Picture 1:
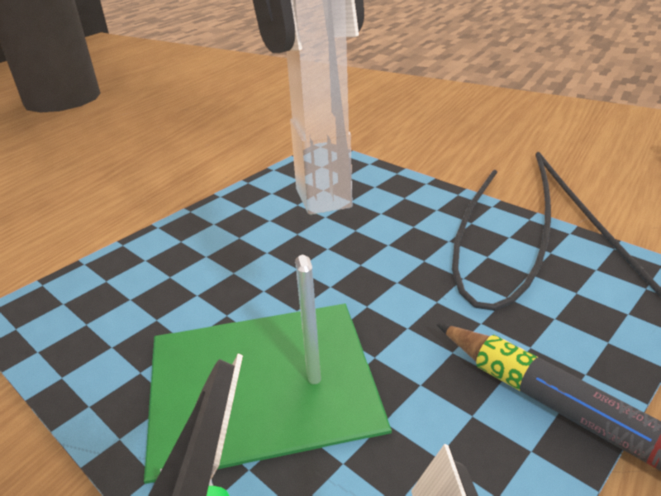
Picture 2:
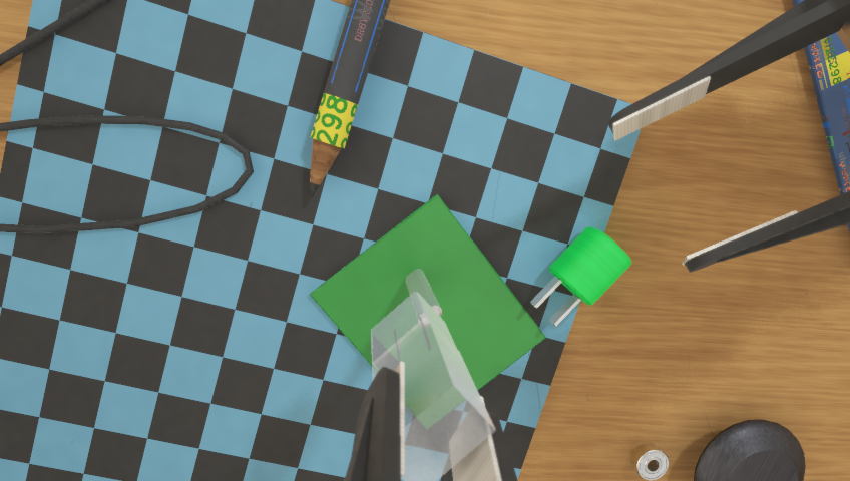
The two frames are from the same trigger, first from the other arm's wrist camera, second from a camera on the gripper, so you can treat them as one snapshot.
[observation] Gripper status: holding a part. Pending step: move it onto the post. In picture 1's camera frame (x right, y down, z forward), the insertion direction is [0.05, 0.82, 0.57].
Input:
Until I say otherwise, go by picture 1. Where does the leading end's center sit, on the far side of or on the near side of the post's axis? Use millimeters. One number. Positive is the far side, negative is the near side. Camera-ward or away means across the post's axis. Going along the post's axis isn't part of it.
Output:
6.3
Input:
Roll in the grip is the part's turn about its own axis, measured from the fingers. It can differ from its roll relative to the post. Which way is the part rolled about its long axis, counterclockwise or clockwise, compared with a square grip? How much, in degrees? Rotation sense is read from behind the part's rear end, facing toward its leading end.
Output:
Clockwise, 22 degrees
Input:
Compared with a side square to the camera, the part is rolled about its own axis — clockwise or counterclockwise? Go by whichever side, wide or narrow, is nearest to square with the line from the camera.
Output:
Counterclockwise
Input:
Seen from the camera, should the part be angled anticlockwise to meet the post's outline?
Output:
No
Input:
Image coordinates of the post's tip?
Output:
[303, 260]
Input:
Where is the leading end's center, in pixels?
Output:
[323, 197]
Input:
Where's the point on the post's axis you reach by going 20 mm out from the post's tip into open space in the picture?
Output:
[298, 209]
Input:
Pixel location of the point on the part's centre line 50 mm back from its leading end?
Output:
[314, 37]
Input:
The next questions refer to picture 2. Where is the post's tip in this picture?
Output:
[430, 317]
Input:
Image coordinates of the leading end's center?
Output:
[408, 326]
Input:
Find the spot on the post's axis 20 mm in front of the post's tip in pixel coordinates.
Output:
[439, 338]
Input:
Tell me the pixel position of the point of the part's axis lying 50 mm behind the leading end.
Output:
[428, 407]
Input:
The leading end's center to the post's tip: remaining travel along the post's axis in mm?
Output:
20.1 mm
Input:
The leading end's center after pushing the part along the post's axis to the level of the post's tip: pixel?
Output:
[402, 306]
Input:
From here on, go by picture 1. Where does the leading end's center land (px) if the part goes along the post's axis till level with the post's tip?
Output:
[326, 248]
